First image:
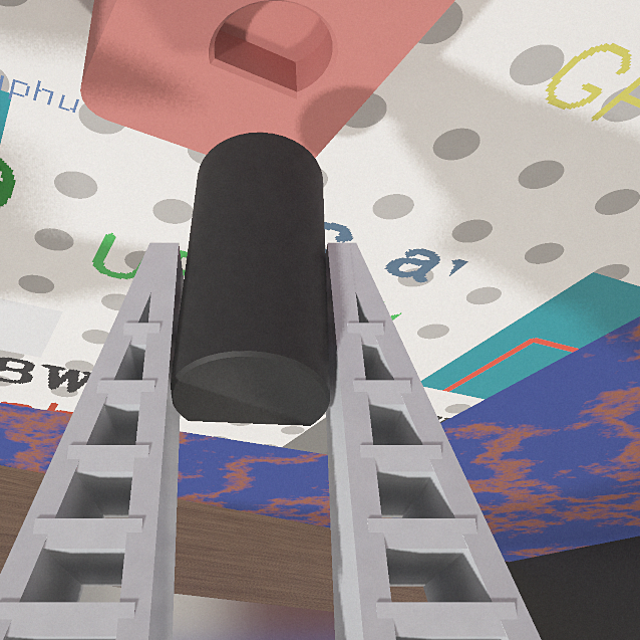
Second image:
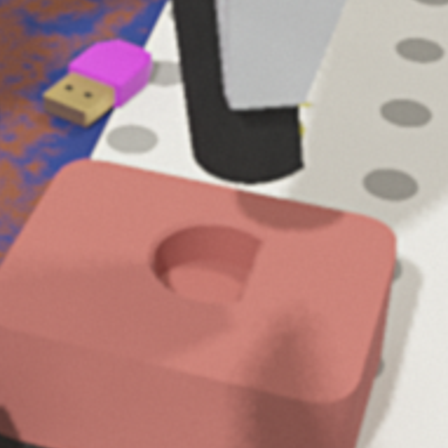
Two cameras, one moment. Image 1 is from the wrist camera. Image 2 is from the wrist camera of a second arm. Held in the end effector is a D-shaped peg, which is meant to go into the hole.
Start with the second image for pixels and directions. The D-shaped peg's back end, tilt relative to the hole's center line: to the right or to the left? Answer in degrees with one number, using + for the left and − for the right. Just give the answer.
8

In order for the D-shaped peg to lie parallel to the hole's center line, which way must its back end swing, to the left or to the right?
Right

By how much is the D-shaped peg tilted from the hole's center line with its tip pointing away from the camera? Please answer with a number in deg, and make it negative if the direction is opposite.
5

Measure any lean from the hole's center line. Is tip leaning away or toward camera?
away

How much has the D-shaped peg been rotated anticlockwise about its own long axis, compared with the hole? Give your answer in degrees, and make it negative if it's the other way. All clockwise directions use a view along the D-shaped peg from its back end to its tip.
28

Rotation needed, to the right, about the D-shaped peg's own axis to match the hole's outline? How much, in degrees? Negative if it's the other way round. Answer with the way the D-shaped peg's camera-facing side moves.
-28

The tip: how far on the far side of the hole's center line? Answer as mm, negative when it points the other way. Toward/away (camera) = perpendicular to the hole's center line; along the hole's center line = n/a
-1.2

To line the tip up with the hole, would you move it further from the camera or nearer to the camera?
Further
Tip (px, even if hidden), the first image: (260, 182)
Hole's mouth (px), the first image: (273, 55)
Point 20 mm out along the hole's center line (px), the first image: (275, 136)
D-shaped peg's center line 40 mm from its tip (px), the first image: (250, 371)
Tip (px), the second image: (255, 145)
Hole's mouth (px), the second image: (215, 258)
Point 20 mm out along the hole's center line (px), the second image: (221, 167)
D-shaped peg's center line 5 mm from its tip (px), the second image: (252, 121)
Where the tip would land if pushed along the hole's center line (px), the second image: (245, 265)
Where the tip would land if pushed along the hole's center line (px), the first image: (258, 76)

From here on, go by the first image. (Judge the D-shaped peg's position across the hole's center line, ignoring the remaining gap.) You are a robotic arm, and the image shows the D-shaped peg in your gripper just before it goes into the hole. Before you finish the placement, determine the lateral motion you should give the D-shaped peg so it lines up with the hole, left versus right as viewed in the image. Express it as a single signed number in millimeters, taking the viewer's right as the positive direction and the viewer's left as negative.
+2.7 mm

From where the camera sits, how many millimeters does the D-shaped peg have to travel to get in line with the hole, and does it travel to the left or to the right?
2.7 mm, to the right
